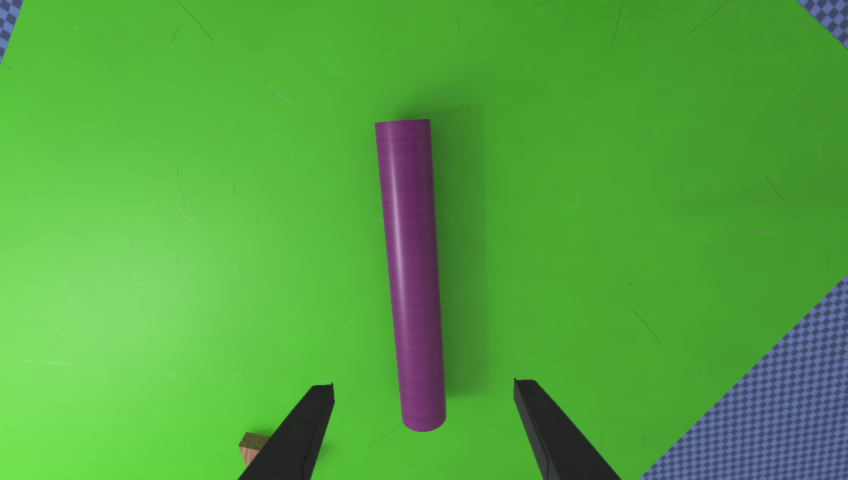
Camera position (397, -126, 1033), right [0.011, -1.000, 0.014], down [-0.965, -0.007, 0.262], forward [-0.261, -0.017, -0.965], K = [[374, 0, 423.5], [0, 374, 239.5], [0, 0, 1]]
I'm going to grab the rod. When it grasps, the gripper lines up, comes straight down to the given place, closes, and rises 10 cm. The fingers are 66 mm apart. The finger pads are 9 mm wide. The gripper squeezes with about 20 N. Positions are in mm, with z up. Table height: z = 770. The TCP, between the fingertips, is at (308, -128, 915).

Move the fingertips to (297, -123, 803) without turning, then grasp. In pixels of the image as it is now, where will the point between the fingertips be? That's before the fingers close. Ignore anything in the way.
(413, 295)

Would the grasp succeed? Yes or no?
No

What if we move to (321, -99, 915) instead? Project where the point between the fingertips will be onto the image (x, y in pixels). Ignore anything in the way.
(342, 358)

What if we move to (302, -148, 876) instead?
(464, 347)

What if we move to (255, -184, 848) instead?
(518, 393)

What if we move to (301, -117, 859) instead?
(400, 331)
